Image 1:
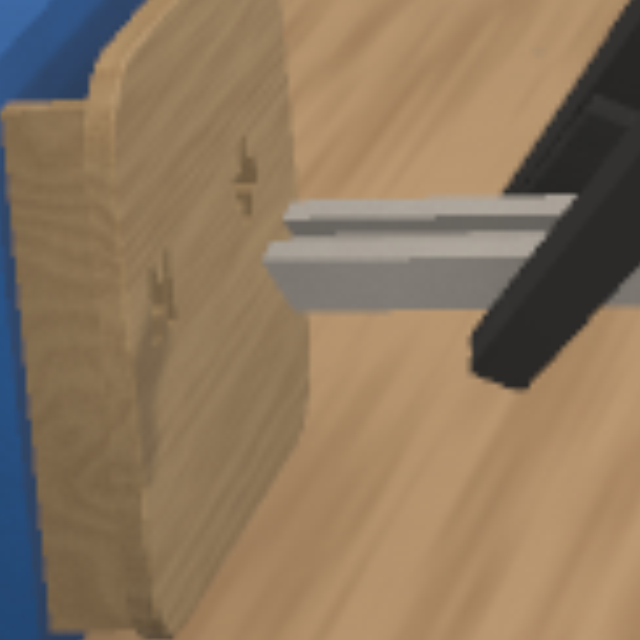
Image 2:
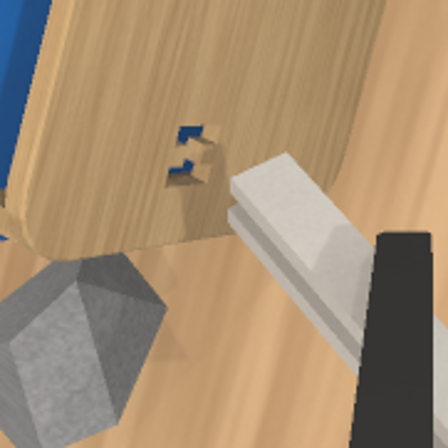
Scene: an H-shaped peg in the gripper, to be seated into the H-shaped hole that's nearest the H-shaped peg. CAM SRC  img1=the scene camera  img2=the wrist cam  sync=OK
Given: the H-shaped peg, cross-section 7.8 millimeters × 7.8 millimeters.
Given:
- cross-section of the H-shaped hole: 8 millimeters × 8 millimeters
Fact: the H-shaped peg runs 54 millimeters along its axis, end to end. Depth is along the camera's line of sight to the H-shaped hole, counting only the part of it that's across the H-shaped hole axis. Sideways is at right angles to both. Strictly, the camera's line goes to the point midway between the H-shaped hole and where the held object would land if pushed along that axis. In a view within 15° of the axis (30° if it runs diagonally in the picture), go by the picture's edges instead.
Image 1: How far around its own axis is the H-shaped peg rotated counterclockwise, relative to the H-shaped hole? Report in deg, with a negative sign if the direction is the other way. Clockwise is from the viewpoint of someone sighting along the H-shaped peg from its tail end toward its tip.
29
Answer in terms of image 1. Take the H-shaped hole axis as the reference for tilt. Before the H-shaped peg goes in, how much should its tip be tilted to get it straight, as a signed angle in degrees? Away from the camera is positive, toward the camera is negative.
-20°
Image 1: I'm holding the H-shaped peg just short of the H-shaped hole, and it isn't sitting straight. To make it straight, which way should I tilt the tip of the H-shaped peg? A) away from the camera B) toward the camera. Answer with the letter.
B
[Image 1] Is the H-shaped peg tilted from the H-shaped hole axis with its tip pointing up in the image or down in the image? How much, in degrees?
up, 1°
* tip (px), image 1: (292, 256)
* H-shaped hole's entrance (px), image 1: (162, 296)
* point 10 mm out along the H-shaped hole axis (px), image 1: (262, 292)
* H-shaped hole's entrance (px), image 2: (193, 155)
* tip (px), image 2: (256, 186)
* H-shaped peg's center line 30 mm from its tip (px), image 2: (413, 366)
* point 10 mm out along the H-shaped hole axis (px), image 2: (253, 183)
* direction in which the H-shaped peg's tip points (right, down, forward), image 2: [-0.64, -0.57, 0.51]
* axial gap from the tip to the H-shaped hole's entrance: 13.1 mm
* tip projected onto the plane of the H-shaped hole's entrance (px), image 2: (177, 149)
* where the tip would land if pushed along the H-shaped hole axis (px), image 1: (161, 261)
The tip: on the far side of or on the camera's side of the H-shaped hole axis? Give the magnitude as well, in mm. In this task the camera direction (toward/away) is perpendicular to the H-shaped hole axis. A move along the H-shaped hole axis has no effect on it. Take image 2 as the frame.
camera's side, 3.5 mm
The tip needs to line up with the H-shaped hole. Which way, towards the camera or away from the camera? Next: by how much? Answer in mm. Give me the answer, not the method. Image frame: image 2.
away, 3.5 mm
